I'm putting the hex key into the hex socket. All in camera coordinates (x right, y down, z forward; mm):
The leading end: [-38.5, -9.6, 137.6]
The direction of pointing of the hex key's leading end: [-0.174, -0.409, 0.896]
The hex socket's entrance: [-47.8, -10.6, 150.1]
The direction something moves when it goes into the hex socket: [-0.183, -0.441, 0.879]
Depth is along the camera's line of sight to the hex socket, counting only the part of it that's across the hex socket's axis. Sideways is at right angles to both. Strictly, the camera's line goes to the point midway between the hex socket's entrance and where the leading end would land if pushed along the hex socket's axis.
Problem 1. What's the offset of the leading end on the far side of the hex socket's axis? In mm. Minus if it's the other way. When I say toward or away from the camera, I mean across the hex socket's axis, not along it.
-7
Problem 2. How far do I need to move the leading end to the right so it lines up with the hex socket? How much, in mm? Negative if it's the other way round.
-5
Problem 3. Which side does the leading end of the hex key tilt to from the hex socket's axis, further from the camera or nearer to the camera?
further
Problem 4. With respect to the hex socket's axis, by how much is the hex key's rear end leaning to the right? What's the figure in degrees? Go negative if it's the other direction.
-1
